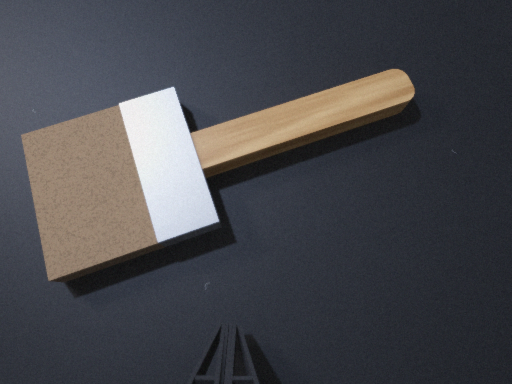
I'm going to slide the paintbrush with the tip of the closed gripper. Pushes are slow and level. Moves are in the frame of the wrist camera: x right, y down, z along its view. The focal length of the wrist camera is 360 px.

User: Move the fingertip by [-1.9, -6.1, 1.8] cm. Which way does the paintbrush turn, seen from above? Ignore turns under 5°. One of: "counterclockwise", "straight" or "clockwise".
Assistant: straight
